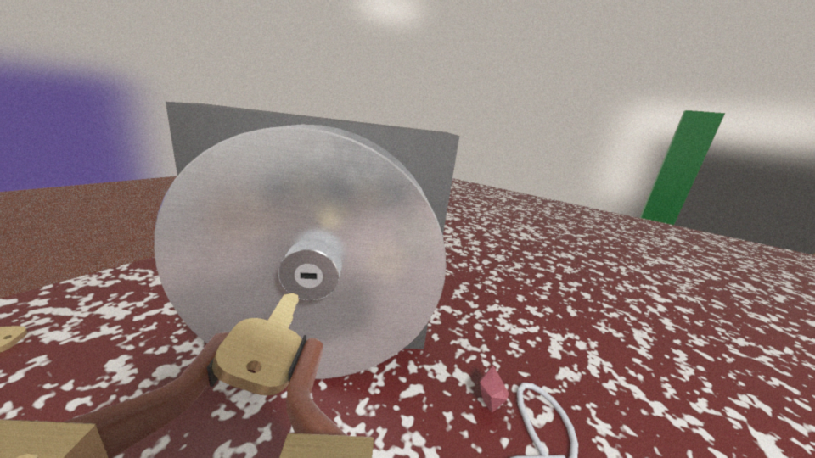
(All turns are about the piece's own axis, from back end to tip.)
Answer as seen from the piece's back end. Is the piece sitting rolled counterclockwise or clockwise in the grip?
Clockwise
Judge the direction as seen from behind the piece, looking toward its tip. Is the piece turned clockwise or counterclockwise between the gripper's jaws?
Clockwise
